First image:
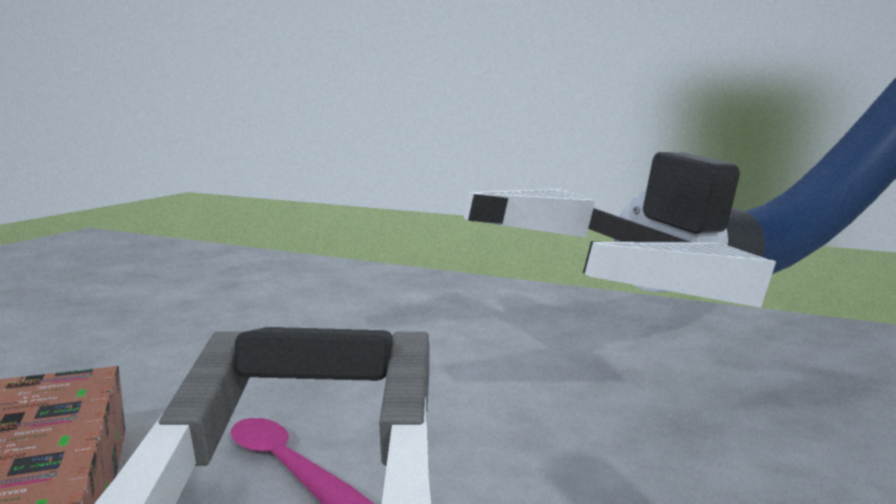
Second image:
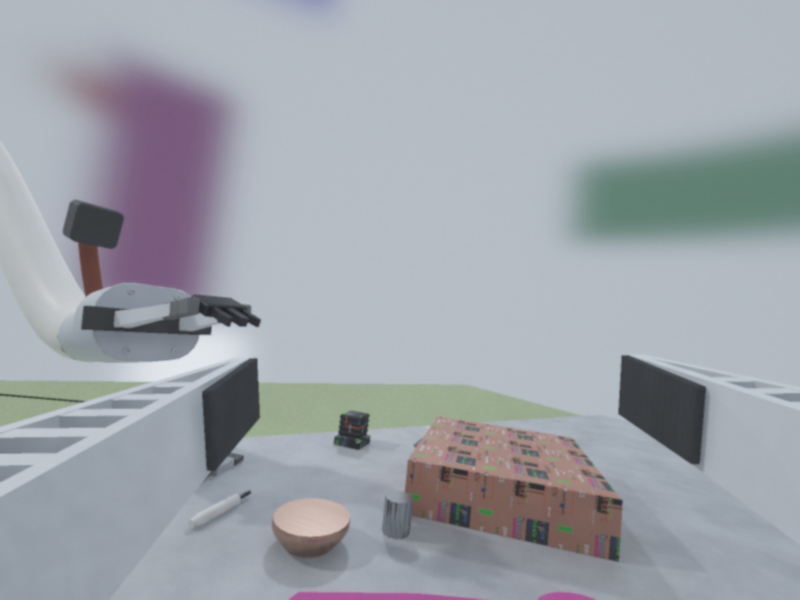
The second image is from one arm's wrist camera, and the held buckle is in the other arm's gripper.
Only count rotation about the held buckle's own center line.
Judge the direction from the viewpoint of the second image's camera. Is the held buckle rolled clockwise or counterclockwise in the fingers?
Counterclockwise
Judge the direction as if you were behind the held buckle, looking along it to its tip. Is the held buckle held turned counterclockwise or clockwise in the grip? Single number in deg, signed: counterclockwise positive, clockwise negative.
-2
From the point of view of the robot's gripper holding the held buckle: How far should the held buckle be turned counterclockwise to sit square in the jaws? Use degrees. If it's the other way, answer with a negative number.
2
